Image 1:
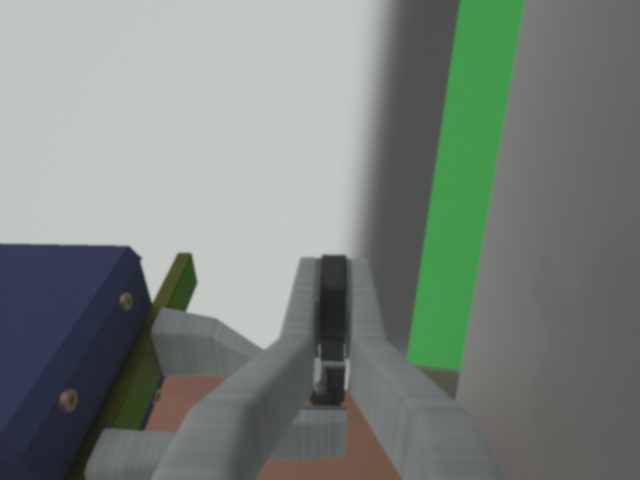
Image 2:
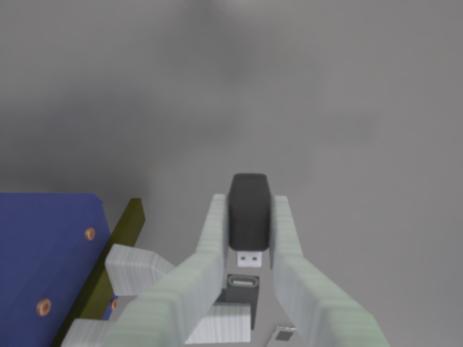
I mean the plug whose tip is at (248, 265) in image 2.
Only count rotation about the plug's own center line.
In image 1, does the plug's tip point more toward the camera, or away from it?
toward
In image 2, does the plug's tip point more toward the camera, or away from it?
away
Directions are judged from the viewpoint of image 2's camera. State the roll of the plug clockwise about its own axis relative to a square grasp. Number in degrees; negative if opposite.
0
